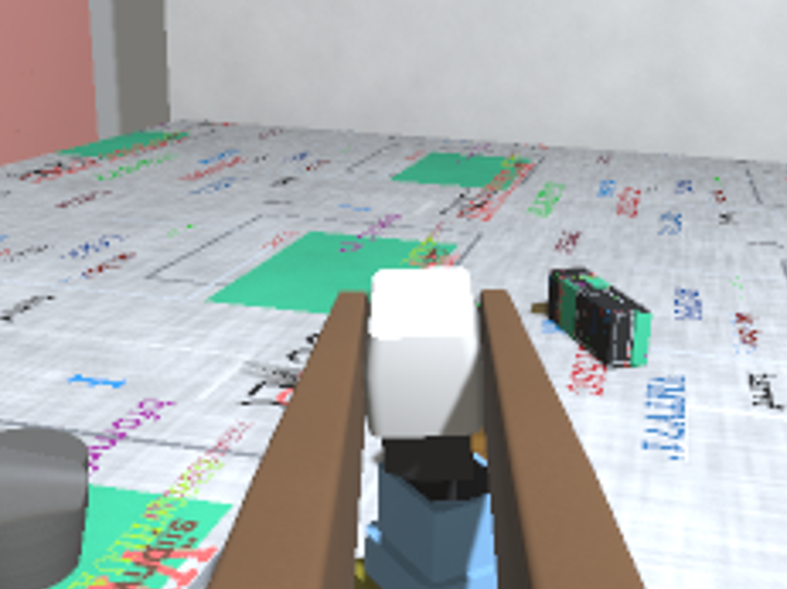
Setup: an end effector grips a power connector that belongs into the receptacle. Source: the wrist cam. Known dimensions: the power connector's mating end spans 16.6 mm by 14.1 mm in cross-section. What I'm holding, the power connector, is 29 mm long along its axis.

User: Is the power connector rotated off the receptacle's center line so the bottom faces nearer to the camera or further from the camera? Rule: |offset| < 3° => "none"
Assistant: further
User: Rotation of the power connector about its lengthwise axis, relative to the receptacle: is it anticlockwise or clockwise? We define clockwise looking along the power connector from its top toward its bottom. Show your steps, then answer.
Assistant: Across its bottom, its midline runs from [385, 449] to [470, 446]
Matched to the receptacle, that would run from [390, 463] to [463, 432]
So it's rolled about 31° clockwise
=> clockwise
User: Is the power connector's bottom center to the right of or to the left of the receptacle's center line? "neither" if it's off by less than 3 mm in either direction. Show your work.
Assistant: Bottom at [428, 447], receptacle at [449, 475]
Gap along the axis ≈ 4.7 mm
Pushed straight in, it lands at [427, 473]
Its miss has a component of 22.0 px to the left
Scale that way ≈ 6.0 px/mm
Offset = 22.0 / 6.0 = 3.7 mm
=> left
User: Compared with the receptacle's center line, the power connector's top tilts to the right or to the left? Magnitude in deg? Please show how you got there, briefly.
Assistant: Bottom at [428, 447]
20 mm back along its center line: [423, 349]
If it were straight, that would be at [431, 333]
The difference has a component of 7.2 px to the left
At about 6.37 px/mm, that's 7.2 / 6.37 = 1.1 mm
Its top leans asin(1.1 / 20) = 3° that way, so its bottom points to the right
=> 3° left
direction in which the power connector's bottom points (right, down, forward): [0.01, 0.84, 0.54]
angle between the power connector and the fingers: 84°
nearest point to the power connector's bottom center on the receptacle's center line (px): [450, 450]
